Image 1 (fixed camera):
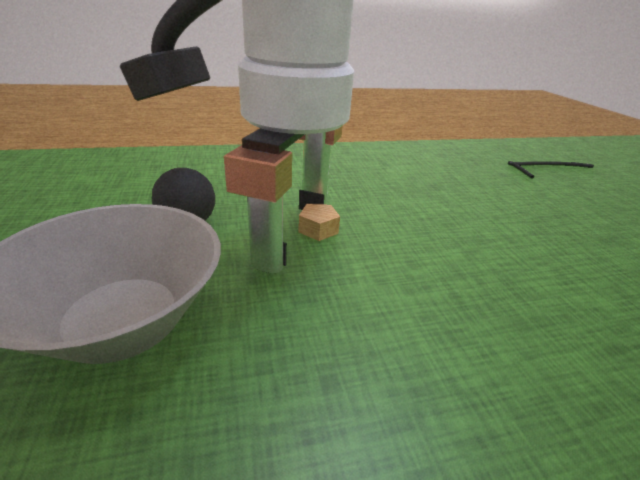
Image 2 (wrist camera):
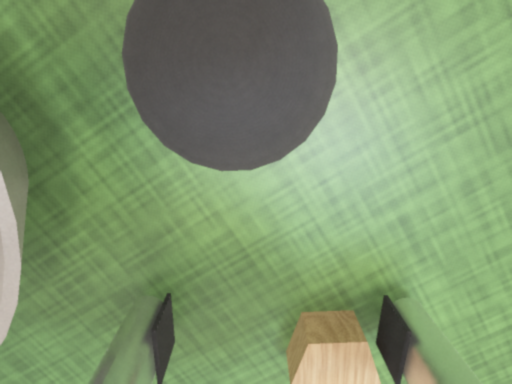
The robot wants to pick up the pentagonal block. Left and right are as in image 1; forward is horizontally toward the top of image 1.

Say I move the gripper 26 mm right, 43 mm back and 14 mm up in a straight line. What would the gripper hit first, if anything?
The pentagonal block
